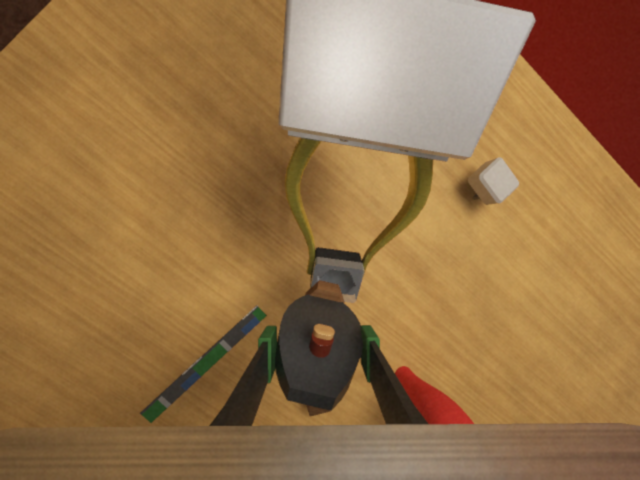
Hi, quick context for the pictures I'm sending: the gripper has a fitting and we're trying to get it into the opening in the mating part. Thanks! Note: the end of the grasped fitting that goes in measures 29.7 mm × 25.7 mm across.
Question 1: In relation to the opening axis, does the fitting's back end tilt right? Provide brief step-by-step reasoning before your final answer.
Tip at (325, 295)
50 mm back along its center line: (318, 347)
If it were straight, that would be at (326, 353)
The difference has a component of 8.2 px left
At about 1.71 px/mm, that's 8.2 / 1.71 = 4.8 mm
Its back end leans asin(4.8 / 50) = 6° that way, so its tip points right
Final answer: No
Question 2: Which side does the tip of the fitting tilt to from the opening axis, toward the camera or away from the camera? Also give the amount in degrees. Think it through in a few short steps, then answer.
Tip at (325, 295)
50 mm back along its center line: (318, 347)
If it were straight, that would be at (326, 353)
The difference has a component of 5.2 px toward the camera
At about 1.13 px/mm, that's 5.2 / 1.13 = 4.6 mm
Its back end leans asin(4.6 / 50) = 5° that way, so its tip points away from the camera
Final answer: Away, 5°
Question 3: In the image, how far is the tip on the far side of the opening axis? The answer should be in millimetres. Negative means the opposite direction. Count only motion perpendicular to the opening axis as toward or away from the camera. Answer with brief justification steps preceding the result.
Tip at (325, 295), opening at (336, 284)
Gap along the axis ≈ 12.3 mm
Pushed straight in, it lands at (325, 284)
Its miss has a component of 0.0 px away from the camera
Scale that way ≈ 0.99 px/mm
Offset = 0.0 / 0.99 = 0.0 mm
Final answer: 0.0
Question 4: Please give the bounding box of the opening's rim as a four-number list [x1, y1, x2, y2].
[318, 270, 354, 297]
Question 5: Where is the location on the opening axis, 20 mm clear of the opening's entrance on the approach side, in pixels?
(337, 302)
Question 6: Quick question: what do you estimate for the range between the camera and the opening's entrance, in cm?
21.0 cm
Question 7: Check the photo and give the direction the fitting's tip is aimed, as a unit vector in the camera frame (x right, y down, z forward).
[0.10, -0.41, 0.90]
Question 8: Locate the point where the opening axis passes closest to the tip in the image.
(337, 294)
